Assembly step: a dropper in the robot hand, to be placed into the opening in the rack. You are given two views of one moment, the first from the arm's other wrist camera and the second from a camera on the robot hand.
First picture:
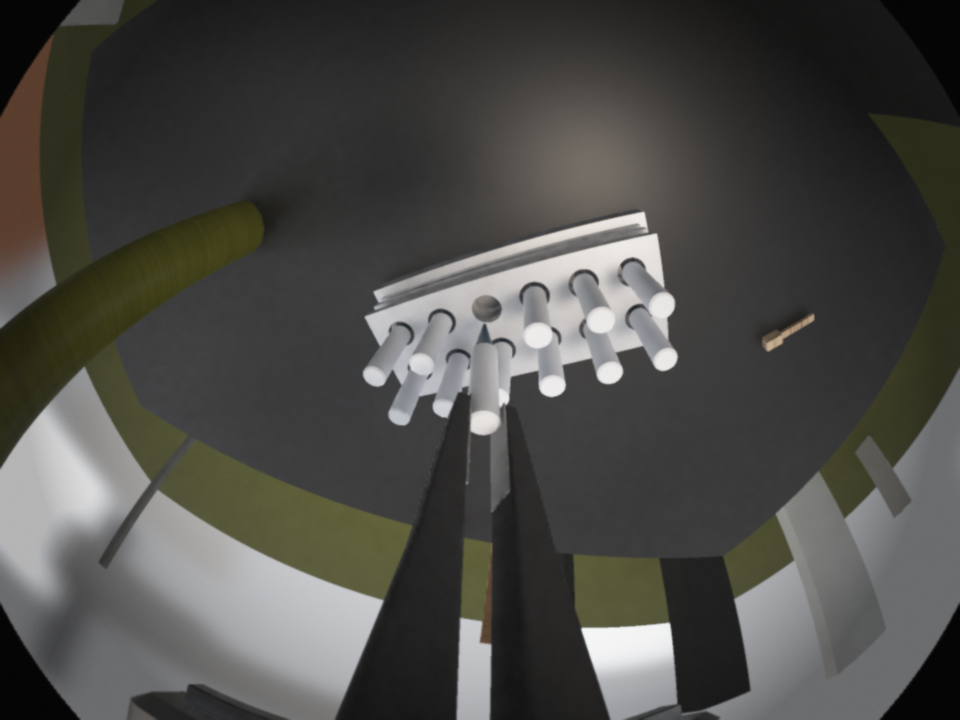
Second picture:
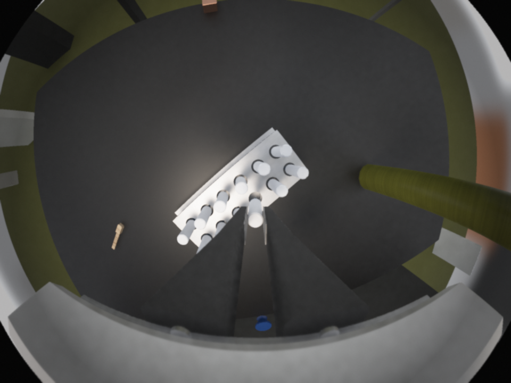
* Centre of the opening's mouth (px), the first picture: (486,309)
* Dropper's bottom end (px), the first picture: (484,324)
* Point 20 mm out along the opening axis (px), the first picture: (483,324)
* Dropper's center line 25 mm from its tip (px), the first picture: (484,349)
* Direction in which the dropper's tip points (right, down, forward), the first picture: [0.02, -0.57, 0.82]
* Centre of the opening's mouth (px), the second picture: (255,198)
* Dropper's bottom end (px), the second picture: (255,198)
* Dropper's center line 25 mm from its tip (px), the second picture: (255,203)
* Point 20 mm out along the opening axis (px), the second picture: (257,202)
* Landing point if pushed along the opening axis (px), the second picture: (254,195)
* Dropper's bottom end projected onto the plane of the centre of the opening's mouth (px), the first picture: (486,315)

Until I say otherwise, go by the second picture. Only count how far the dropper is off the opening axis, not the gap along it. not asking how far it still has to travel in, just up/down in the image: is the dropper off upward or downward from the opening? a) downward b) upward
b

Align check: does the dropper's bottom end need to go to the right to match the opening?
Yes

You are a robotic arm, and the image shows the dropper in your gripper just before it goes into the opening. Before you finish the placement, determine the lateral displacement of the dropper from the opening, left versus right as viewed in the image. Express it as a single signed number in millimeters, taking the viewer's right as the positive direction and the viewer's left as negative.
-1.4 mm

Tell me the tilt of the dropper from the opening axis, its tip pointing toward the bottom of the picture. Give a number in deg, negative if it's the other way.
0.2

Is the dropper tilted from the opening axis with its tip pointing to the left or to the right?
Right

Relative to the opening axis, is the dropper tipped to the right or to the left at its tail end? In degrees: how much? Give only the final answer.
6.1° left

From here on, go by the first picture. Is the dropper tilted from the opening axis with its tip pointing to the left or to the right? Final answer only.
Left
